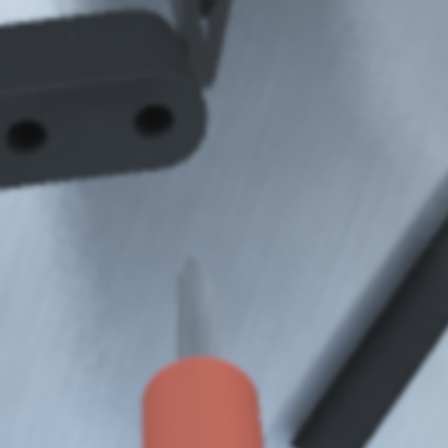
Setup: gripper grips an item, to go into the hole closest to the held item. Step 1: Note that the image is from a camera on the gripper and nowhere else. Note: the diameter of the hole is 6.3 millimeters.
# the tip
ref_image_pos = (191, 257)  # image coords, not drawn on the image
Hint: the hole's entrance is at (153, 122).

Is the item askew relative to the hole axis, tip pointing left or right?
right

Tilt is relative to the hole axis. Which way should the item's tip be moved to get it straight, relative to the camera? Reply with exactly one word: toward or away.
toward

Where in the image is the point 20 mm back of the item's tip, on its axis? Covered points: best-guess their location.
(196, 341)

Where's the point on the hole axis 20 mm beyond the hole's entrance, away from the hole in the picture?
(178, 190)

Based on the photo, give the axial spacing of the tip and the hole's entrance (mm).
38.3 mm

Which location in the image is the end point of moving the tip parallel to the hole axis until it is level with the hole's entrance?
(141, 114)

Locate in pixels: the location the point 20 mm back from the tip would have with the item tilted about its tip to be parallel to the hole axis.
(225, 355)

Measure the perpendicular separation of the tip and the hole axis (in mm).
2.5 mm
